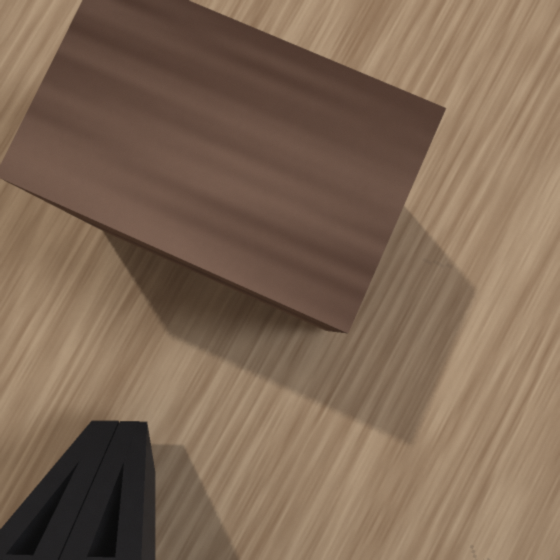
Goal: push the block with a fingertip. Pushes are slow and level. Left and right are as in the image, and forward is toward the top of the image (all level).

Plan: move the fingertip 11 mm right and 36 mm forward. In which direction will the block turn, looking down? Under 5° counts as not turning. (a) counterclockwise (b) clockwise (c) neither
b

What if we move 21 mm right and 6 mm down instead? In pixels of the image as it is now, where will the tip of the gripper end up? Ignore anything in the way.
[253, 440]
